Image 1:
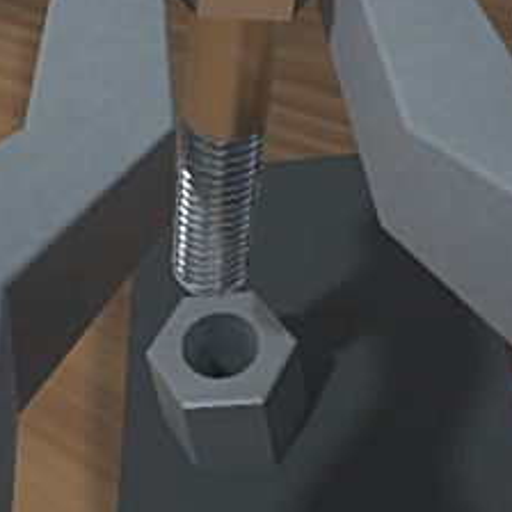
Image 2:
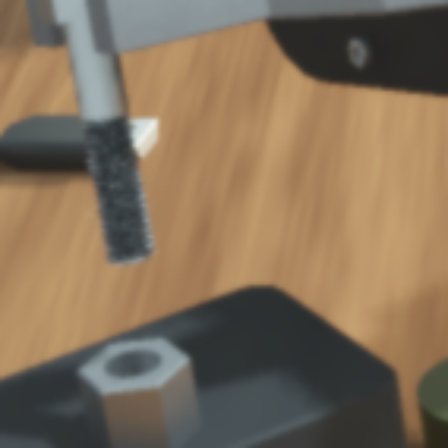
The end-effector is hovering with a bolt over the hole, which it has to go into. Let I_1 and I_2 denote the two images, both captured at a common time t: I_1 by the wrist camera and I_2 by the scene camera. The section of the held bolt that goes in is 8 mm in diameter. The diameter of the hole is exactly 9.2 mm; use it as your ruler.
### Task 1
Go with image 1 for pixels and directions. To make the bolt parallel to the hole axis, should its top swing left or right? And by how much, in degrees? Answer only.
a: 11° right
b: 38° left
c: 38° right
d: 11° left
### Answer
d

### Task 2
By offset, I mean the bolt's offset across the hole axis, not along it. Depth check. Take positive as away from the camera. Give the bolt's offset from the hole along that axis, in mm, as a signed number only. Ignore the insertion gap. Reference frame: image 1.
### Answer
-3.7

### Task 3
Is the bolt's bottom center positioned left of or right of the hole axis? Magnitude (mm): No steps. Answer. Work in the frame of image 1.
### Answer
Right, 0.7 mm

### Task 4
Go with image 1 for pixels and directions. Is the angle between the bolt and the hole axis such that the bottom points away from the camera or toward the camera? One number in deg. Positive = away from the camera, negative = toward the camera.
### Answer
7

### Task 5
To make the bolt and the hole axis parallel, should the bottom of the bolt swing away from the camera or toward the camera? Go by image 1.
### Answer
Toward
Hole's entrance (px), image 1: (220, 344)
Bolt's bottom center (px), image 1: (209, 267)
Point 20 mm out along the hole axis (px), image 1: (192, 221)
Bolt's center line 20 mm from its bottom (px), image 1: (223, 132)
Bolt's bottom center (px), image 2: (131, 258)
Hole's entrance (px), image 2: (132, 363)
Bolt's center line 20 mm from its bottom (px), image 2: (108, 133)
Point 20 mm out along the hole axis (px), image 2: (110, 250)
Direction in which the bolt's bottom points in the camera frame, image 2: [0.18, 0.95, 0.24]
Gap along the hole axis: 16.8 mm
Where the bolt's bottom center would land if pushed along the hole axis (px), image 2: (149, 353)
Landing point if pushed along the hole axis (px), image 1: (231, 370)
